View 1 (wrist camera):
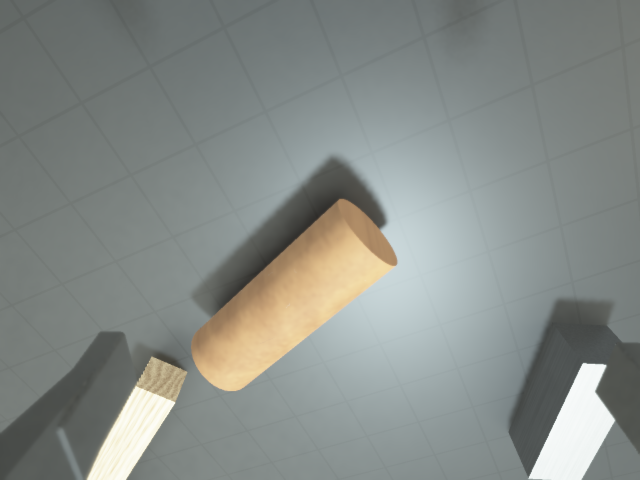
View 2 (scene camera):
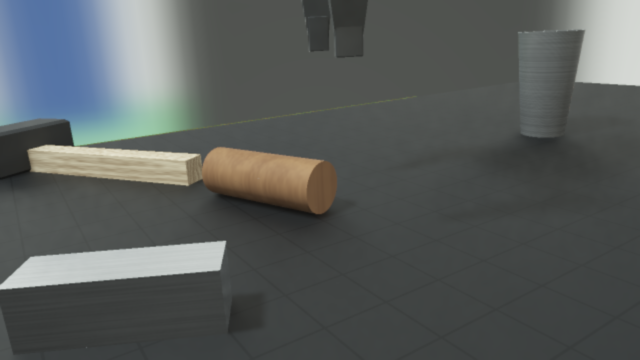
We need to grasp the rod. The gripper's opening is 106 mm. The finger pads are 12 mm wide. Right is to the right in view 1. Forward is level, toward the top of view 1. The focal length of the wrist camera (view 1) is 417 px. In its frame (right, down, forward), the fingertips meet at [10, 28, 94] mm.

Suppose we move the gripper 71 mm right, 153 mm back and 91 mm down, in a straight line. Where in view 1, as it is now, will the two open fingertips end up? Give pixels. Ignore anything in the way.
[371, 444] and [552, 448]

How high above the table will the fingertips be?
16 mm

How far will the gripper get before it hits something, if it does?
About 163 mm

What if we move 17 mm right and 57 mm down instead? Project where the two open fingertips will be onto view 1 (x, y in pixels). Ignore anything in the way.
[250, 240] and [558, 246]

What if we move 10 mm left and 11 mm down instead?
[109, 324] and [534, 333]

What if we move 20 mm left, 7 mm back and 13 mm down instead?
[82, 340] and [488, 349]
